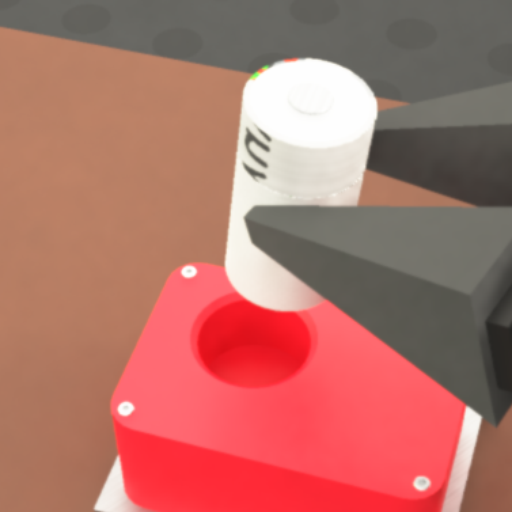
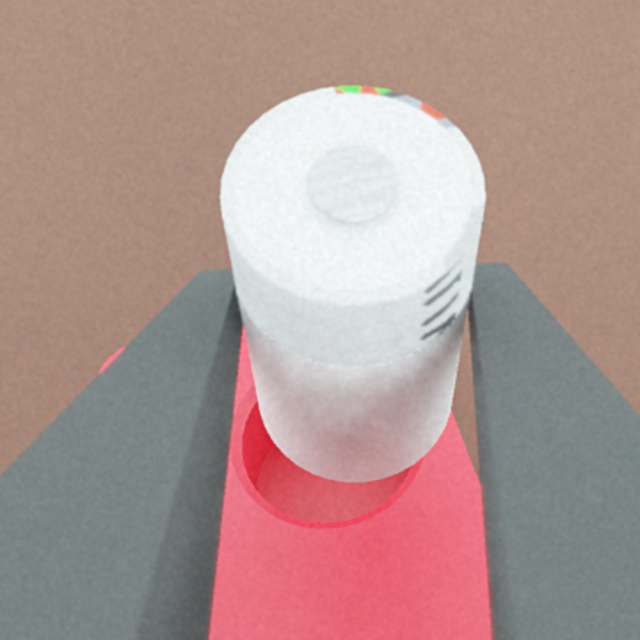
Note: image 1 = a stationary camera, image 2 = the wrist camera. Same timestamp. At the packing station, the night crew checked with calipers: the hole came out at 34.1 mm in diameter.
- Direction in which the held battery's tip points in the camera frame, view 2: [-0.02, 0.55, 0.83]
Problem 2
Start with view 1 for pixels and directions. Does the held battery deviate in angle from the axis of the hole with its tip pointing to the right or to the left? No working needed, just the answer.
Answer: Left
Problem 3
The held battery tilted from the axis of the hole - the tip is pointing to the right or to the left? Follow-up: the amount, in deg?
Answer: Left, 6 degrees
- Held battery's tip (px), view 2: (355, 389)
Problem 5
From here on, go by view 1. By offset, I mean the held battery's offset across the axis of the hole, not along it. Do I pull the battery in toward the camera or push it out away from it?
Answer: Pull it in toward the camera, 2 mm.
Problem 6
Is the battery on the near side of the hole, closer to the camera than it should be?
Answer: No
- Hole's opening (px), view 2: (328, 433)
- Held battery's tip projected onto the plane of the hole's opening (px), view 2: (363, 461)
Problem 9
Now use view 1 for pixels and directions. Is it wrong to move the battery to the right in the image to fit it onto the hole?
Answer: Yes
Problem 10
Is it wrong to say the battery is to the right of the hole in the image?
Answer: No
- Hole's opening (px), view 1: (253, 337)
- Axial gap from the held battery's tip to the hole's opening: 28 mm
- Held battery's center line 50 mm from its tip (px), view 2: (353, 233)
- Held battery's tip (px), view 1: (283, 267)
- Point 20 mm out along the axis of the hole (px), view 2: (320, 382)
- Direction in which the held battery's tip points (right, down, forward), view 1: [-0.06, 0.64, 0.76]
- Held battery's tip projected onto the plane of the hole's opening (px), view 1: (283, 331)
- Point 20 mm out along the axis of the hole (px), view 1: (253, 292)
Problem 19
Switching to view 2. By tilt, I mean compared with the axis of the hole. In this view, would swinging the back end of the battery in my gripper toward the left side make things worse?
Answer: No
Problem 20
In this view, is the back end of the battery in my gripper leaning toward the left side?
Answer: No
